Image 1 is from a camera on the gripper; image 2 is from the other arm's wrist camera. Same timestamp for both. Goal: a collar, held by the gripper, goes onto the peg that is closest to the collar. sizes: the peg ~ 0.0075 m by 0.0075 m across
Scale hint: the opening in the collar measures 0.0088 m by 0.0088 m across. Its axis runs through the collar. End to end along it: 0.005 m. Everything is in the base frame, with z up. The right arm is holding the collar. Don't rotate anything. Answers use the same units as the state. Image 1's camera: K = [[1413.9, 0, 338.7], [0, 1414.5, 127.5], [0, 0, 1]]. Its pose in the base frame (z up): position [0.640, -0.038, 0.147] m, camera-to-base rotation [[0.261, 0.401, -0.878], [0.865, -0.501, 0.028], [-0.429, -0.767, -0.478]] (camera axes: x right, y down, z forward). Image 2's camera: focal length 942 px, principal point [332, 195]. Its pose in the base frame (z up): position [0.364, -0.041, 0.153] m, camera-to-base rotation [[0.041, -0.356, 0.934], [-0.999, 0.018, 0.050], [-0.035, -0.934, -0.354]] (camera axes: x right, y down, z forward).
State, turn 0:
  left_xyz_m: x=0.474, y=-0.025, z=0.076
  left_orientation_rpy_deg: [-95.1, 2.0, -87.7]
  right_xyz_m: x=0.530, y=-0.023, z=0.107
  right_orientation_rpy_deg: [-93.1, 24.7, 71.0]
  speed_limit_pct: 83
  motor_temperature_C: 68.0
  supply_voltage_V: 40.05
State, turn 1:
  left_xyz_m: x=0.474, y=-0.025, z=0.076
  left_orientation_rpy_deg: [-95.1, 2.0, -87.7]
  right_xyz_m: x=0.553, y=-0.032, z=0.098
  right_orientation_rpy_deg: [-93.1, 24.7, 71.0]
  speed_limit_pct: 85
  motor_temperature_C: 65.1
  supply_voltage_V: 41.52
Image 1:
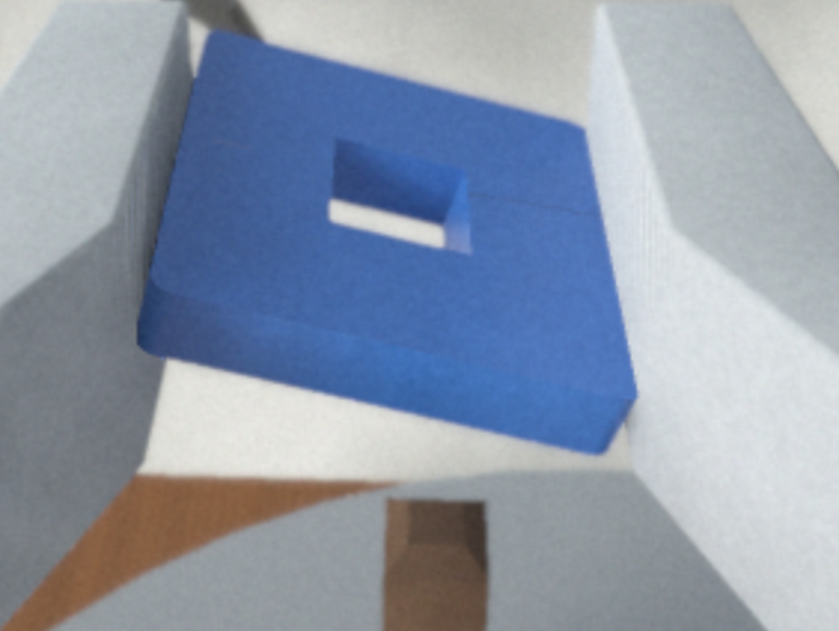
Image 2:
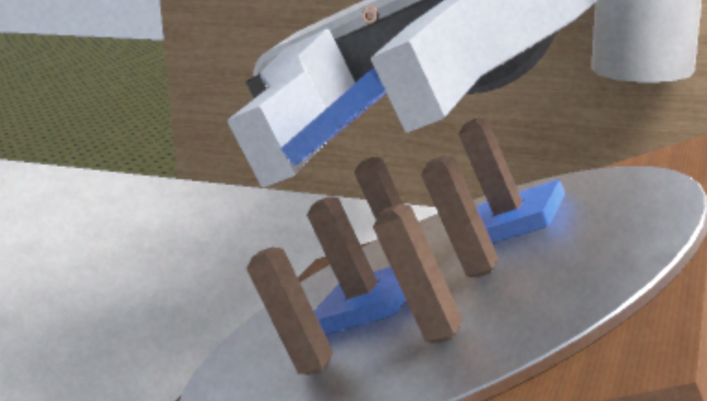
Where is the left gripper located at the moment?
x=0.474, y=-0.025, z=0.076
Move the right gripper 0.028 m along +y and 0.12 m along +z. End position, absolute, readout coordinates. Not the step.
x=0.553, y=-0.004, z=0.218
